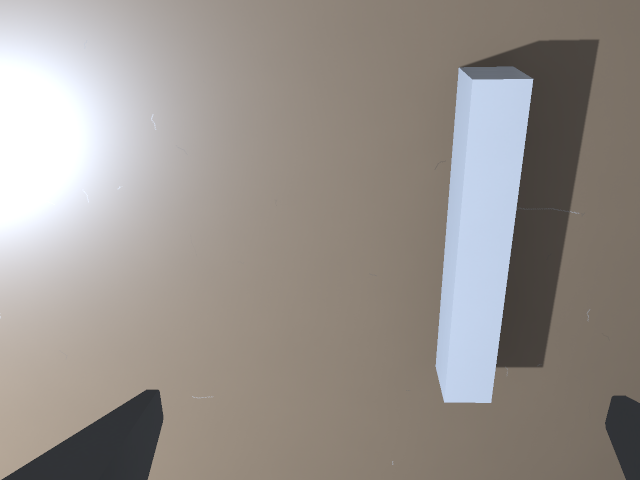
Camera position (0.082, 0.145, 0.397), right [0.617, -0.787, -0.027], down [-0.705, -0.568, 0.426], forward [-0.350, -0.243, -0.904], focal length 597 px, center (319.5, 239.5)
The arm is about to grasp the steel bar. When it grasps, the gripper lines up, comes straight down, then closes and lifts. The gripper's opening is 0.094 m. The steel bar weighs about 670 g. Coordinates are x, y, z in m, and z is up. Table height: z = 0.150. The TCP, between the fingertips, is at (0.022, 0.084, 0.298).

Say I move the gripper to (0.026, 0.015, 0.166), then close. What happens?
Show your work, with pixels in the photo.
Open fingertips: (382, 273) and (599, 275)
Their height above the table: 0.016 m
Way in: clear.
The fingers overlap it by 0.011 m from their tips.
Width at the pads: 0.021 m
Once gripped, the pads press on it head-on.
Weight: about 670 g
Center of mass: (476, 247), 0.012 m horizontally from the middle of where it's gripped
The pads can hold that.
Answer: It's held firmly, and lifts cleanly.
